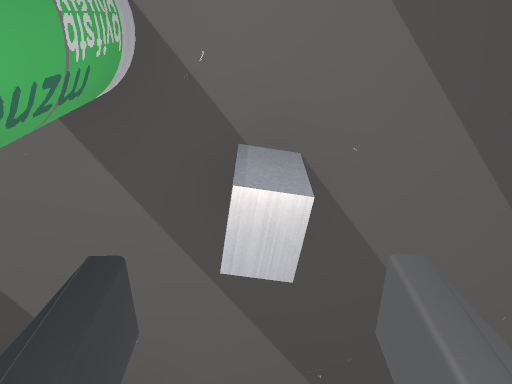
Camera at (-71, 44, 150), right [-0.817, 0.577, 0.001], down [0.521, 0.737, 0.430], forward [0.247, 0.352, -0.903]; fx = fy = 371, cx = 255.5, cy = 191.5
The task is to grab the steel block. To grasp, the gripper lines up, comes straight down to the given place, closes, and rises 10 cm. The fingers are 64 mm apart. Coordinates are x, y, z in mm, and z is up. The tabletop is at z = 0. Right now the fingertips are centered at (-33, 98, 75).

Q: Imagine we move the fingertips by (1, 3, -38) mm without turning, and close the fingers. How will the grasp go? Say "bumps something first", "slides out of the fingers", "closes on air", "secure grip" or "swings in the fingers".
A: secure grip
